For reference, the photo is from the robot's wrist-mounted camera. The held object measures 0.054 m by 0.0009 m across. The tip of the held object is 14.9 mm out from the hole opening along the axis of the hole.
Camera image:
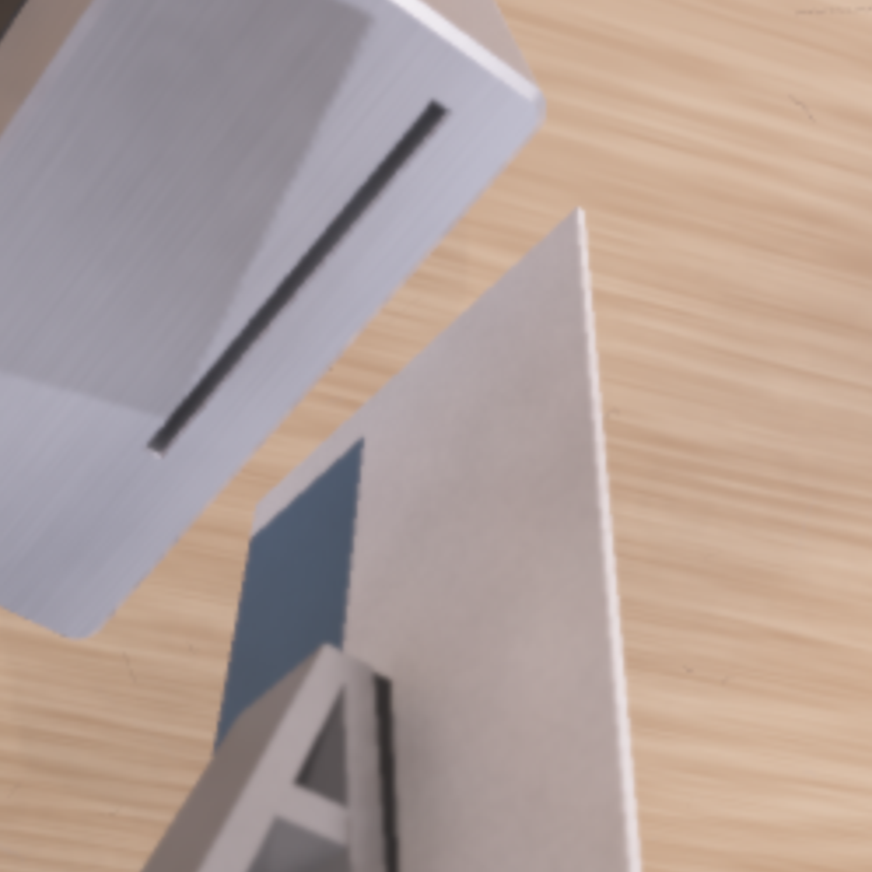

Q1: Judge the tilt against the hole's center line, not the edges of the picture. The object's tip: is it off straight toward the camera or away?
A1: Toward, by 3.5°.
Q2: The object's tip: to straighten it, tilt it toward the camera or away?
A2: Away, by 3.5°.
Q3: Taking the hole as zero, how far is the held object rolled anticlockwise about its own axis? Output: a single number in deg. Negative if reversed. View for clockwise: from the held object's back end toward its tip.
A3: 0.0
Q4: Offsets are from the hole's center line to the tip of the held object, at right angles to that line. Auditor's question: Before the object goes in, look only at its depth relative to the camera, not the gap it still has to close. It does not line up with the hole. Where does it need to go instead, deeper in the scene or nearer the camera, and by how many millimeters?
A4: Nearer the camera, 3.6 mm
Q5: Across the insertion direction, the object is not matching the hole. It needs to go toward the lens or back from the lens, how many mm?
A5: Toward the lens, 3.6 mm.
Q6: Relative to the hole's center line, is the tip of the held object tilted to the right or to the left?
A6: right
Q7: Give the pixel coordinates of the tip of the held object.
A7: (404,370)
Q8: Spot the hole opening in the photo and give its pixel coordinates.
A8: (287,291)
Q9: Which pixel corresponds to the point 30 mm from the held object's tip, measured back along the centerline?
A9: (390,571)
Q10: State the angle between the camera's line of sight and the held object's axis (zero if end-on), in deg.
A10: 38.6°
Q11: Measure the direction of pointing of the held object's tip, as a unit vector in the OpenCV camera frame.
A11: [0.10, -0.64, 0.76]
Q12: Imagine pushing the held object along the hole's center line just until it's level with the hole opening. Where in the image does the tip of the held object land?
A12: (388,299)
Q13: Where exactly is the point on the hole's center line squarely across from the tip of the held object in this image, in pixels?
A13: (296,362)
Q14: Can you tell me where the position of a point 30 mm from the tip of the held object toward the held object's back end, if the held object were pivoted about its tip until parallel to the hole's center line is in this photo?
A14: (447,550)
